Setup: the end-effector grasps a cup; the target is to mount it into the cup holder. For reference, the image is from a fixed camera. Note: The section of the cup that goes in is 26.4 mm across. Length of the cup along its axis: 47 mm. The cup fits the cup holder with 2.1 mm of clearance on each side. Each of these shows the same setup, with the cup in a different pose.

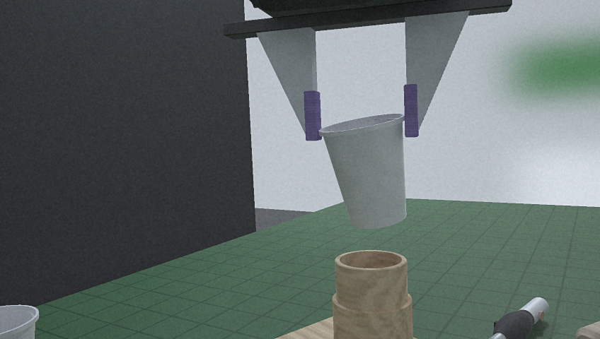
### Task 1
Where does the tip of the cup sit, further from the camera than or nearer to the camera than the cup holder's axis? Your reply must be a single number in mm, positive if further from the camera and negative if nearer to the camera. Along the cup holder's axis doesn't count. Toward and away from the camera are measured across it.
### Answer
-5

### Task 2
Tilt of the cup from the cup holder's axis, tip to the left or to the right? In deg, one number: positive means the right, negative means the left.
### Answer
8

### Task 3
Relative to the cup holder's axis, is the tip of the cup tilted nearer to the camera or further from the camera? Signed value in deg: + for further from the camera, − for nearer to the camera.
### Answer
7
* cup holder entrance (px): (370, 259)
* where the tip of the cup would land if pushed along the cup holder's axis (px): (379, 262)
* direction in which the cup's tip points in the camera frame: [0.20, 0.96, 0.19]
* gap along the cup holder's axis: 21 mm

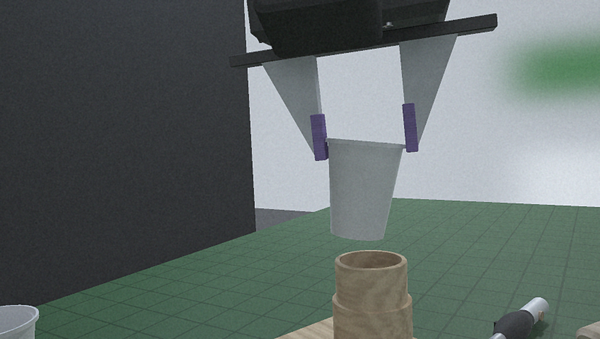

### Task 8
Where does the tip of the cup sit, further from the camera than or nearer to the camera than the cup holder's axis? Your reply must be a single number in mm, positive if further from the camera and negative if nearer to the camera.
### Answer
4

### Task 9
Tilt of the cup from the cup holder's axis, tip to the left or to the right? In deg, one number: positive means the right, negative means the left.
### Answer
-7

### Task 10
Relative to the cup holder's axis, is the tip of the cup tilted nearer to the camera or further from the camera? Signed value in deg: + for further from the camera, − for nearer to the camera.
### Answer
-2
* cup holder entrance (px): (370, 259)
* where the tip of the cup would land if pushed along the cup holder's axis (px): (357, 256)
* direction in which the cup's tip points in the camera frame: [-0.08, 0.99, 0.08]
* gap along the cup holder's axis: 12 mm
